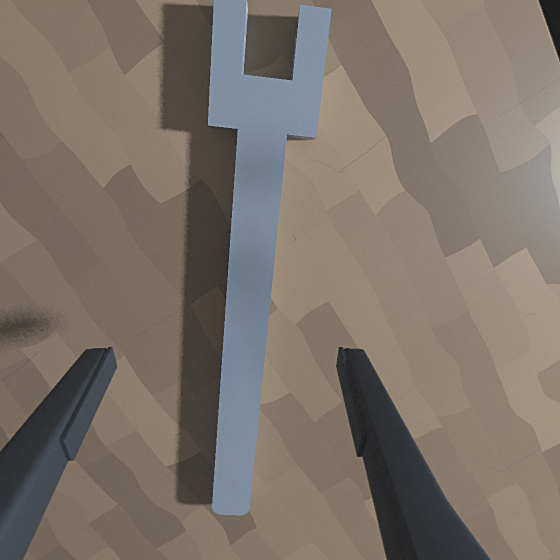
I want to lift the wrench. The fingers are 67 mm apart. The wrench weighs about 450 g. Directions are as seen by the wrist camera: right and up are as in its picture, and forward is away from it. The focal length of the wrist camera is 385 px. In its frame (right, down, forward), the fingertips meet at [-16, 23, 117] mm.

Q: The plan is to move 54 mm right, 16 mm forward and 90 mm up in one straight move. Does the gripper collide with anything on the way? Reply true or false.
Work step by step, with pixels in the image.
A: Path of the gripper's tip: [227, 356] to [391, 86]
Height above the table: 65 mm to 28 mm
Nothing is in the way.
Answer: false

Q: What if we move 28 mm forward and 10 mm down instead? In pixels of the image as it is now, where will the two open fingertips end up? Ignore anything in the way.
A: [147, 369] and [326, 368]

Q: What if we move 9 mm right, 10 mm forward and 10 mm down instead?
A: [157, 381] and [360, 380]
